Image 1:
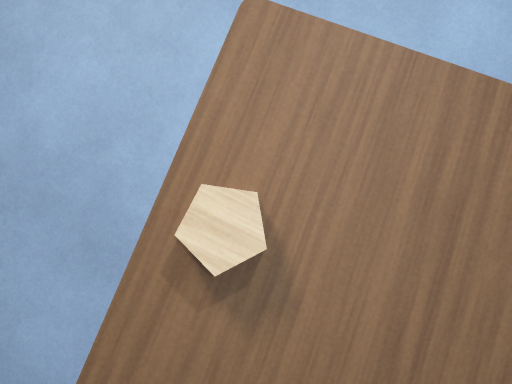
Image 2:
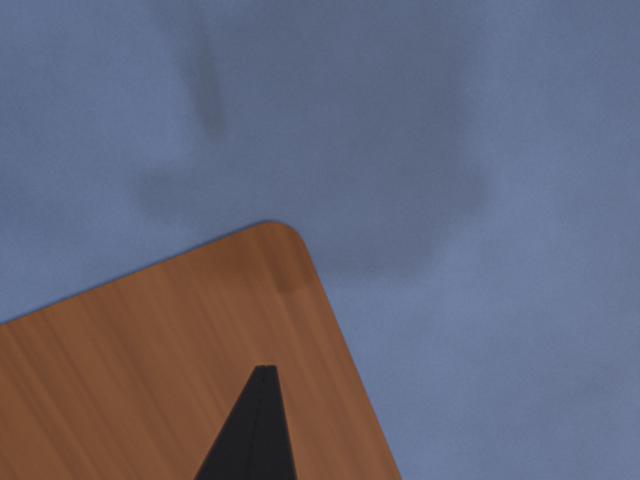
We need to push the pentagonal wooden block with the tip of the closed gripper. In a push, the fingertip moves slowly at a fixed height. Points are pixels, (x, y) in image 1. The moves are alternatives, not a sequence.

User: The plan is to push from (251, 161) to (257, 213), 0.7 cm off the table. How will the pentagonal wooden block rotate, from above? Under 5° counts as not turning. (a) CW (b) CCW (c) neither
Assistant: a

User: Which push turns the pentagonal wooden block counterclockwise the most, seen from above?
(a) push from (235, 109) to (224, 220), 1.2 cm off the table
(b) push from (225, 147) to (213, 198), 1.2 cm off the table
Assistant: (b)

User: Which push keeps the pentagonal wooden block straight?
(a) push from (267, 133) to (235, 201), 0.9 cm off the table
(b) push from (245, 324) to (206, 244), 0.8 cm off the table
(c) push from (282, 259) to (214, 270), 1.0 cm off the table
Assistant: (a)
